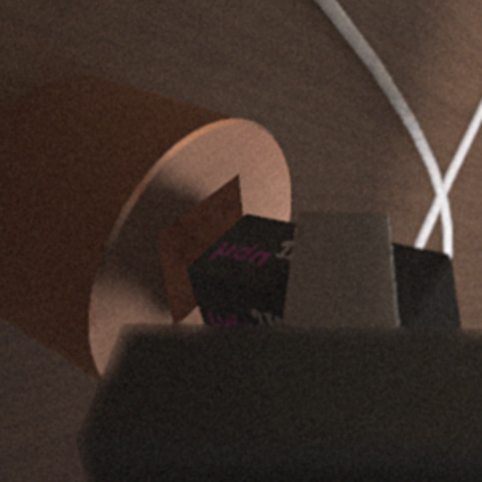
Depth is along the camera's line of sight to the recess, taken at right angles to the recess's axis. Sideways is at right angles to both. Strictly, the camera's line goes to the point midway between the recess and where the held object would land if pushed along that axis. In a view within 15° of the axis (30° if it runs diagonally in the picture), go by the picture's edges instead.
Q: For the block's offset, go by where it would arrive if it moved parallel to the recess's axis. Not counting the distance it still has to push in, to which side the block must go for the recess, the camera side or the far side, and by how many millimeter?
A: To the camera side, 4.0 mm.
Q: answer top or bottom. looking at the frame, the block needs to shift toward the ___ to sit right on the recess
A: top
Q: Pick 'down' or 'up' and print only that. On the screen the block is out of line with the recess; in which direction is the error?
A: down
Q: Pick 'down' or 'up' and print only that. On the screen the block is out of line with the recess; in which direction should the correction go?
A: up
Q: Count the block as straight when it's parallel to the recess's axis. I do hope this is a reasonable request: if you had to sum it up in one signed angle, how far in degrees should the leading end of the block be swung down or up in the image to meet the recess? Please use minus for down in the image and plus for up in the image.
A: +7°
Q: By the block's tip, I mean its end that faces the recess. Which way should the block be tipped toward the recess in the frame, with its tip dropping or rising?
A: rising
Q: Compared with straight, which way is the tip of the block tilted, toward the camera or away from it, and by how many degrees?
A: Away from the camera, 7°
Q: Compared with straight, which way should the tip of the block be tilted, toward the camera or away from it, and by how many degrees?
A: Toward the camera, 7°
